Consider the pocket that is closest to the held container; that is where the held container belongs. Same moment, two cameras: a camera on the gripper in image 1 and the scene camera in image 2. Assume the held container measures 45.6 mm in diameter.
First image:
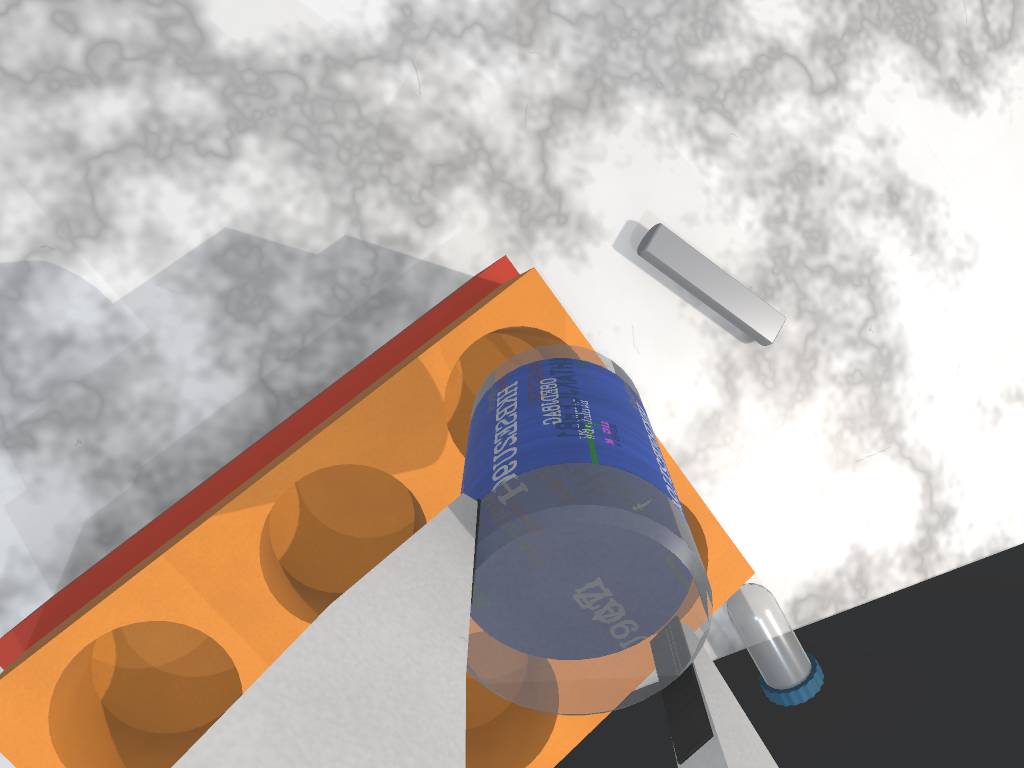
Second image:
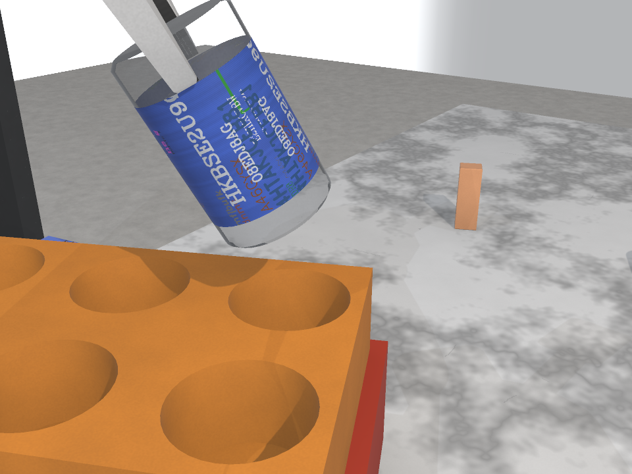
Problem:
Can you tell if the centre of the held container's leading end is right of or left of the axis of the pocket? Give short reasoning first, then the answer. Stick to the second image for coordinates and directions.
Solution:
Leading end at (279, 212), pocket at (289, 297)
Gap along the axis ≈ 38.0 mm
Pushed straight in, it lands at (281, 299)
Its miss has a component of 7.8 px left
Scale that way ≈ 2.49 px/mm
Offset = 7.8 / 2.49 = 3.1 mm
=> Left
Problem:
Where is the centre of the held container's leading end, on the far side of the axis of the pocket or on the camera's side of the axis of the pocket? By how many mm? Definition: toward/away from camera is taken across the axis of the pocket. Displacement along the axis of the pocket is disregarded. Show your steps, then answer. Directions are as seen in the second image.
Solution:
The second image: leading end at (279, 212), pocket at (289, 297)
The first image: leading end at (556, 422), pocket at (521, 403)
Let g be the gap along the axis, d the offset away from the second image's camera, and s the offset to the right in the second image
s ≈ -3.1 mm
In the second image it looks 32.0 mm out along the axis: 0.86 g + 0.5 d = 32.0
In the first image it looks 10.1 mm out along the axis: 0.27 g - 0.83 d + 0.48 s = 10.1
Solving: g = 38.1 mm, d = -1.6 mm
=> 1.6 mm to the camera's side
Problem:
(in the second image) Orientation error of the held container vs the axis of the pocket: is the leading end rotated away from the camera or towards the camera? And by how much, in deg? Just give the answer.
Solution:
4° away
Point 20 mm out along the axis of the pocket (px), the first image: (539, 406)
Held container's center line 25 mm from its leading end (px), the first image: (562, 470)
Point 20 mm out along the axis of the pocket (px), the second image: (288, 252)
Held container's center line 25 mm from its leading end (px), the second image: (245, 157)
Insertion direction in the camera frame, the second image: [0.00, 0.91, 0.42]
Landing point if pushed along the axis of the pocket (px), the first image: (519, 414)
